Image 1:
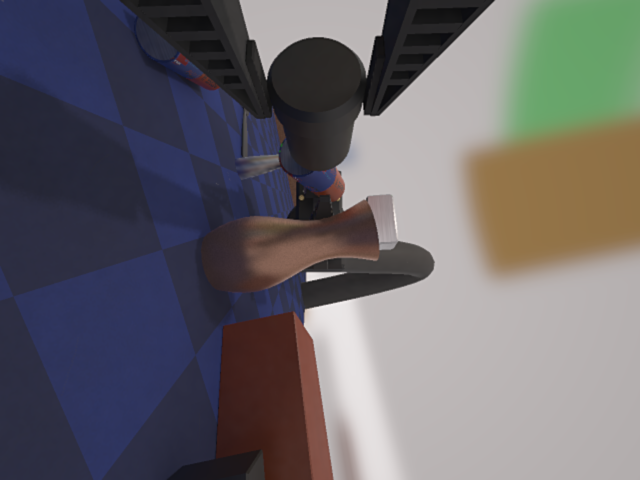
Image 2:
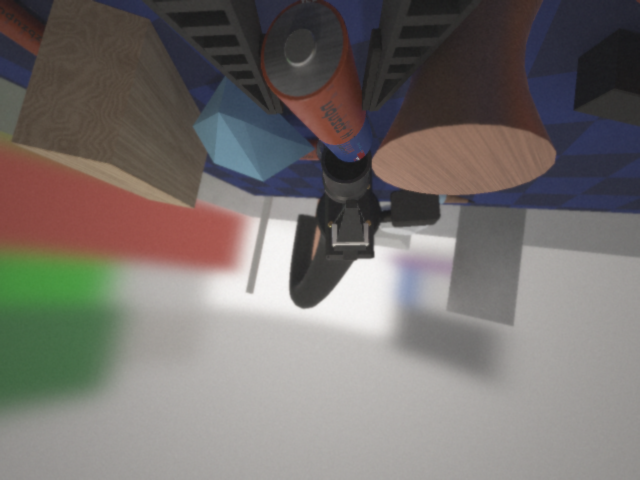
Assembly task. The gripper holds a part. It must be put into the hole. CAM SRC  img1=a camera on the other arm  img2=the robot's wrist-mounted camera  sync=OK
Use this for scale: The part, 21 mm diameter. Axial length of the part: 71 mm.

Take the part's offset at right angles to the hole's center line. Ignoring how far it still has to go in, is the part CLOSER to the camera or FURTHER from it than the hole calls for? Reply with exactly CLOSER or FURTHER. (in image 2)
FURTHER

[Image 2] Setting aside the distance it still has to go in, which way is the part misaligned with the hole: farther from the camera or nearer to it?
Farther

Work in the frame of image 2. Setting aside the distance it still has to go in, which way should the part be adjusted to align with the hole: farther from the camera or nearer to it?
Nearer

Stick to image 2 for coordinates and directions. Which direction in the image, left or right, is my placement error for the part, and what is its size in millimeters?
Right, 2.4 mm

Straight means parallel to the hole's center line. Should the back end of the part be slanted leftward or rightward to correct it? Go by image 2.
It should be slanted rightward.

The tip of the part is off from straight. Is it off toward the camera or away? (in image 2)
away
